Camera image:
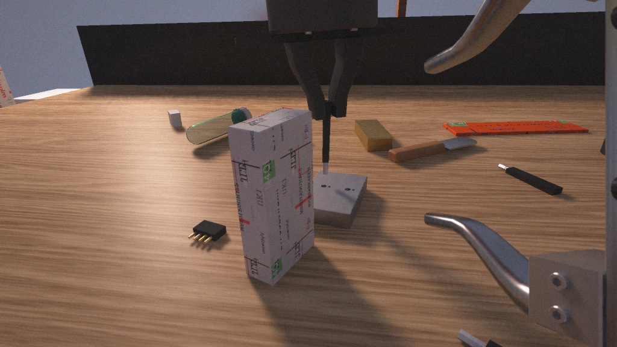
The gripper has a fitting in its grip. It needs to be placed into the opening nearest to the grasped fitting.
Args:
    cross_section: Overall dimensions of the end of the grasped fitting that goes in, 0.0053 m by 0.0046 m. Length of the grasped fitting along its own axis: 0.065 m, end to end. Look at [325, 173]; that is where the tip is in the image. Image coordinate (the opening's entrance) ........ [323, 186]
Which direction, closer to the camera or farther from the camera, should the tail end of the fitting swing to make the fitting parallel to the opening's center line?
Closer
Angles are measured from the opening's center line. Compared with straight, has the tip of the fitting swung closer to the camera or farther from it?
closer
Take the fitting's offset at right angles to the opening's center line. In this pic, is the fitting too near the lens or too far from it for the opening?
Too far
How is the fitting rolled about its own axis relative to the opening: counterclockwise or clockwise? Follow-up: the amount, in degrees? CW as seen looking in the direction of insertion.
Unclear from this view: somewhere between 0° and 79° counterclockwise. I'd look again from closer, or from another side.
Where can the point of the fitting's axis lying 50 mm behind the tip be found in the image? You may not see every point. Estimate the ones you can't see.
[326, 118]
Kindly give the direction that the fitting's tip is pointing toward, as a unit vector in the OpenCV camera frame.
[-0.01, 0.94, 0.34]
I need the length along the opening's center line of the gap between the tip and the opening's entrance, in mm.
9.2 mm
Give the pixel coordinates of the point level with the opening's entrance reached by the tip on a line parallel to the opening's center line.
[325, 183]
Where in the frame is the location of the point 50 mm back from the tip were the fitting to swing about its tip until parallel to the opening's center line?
[325, 119]
